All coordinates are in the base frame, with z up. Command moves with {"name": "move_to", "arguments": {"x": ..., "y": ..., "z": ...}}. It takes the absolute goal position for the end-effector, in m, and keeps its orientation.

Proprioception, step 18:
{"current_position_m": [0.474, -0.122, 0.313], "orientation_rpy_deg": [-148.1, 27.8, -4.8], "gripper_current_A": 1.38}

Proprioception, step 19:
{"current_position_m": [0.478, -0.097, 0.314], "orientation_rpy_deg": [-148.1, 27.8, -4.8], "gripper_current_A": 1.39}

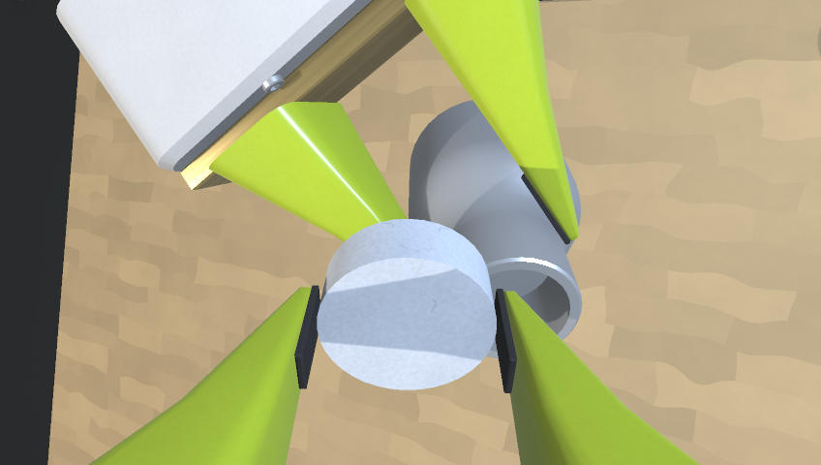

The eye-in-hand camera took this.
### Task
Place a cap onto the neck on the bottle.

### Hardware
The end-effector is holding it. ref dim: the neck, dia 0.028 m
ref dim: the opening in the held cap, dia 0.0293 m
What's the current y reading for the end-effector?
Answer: -0.097 m
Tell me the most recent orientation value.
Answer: [-148.1, 27.8, -4.8]
